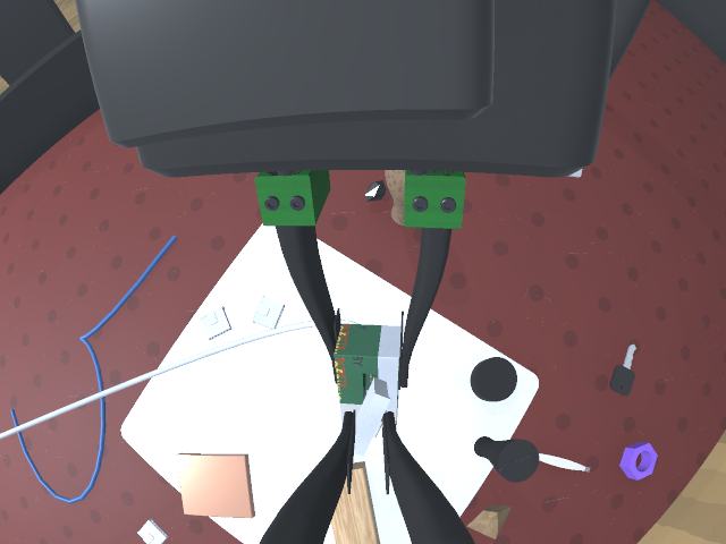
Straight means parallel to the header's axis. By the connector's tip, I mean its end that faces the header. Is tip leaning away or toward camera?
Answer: away
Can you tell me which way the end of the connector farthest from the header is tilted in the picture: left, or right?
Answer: Right
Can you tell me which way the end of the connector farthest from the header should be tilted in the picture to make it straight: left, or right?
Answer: Left
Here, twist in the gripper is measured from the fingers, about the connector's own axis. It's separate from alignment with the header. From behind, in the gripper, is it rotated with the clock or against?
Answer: with
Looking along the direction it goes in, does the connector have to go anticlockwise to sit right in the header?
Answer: Yes
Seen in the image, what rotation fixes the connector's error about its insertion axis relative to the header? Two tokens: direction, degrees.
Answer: anticlockwise 22.1
